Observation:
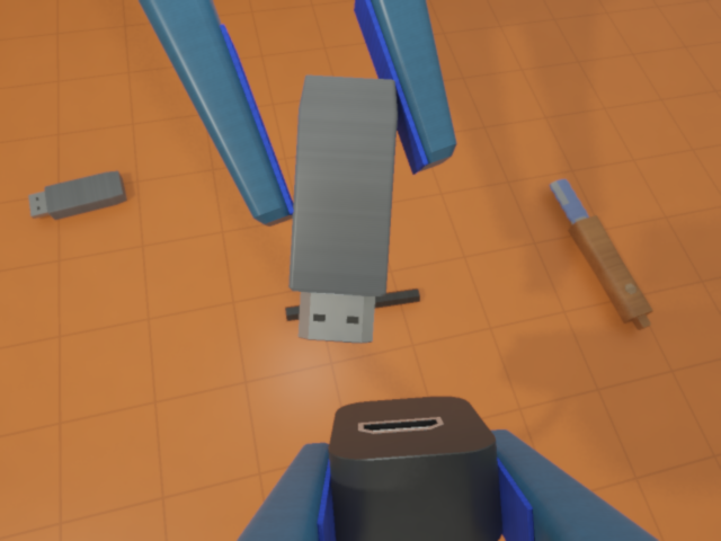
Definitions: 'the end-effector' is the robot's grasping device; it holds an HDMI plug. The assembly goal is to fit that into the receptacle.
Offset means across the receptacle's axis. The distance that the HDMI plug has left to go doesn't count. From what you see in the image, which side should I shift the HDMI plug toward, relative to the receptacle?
The right

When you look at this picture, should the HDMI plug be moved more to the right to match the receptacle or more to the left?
right

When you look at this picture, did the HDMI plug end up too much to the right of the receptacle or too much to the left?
left

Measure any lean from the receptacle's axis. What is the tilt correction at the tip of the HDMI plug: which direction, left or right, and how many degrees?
Right, 8°

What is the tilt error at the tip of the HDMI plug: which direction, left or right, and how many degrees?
Left, 8°

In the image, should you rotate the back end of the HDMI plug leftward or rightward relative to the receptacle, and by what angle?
Leftward, 8°

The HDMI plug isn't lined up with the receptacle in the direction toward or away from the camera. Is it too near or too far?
Too near

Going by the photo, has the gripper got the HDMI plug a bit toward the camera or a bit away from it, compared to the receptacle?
A bit toward the camera, 1.4 mm.
